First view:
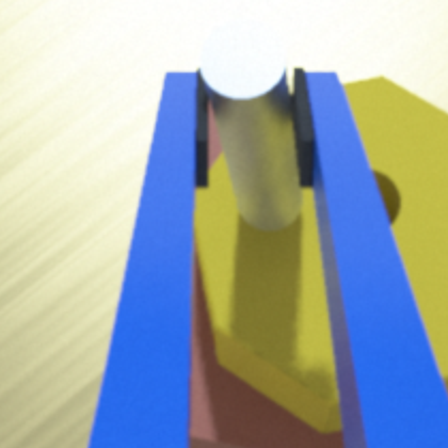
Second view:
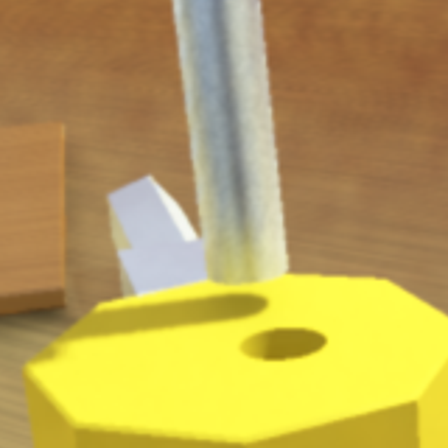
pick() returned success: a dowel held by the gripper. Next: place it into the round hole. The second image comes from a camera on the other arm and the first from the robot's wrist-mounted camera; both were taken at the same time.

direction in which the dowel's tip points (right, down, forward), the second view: [0.12, 0.92, 0.38]
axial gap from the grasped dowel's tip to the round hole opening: 4 mm
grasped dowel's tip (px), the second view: (247, 273)
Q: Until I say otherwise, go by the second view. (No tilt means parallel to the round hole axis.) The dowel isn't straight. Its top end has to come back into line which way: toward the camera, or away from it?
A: toward
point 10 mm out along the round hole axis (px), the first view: (371, 179)
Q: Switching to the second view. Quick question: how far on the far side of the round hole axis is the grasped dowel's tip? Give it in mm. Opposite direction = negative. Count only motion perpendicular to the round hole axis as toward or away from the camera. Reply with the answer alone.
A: +14
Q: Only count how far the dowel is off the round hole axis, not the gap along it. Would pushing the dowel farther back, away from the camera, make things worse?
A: Yes
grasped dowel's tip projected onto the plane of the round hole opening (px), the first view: (269, 206)
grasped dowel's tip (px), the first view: (269, 198)
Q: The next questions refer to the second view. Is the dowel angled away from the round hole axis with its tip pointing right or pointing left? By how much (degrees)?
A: right, 1°
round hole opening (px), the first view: (366, 201)
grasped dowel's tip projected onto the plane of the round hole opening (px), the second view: (250, 303)
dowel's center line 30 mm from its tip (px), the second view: (218, 23)
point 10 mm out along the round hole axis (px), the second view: (276, 261)
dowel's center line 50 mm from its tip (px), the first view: (244, 65)
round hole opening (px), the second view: (283, 343)
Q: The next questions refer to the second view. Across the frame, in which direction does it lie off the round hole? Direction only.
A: left
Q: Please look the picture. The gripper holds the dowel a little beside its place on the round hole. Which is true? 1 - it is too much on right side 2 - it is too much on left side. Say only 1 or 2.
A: 2
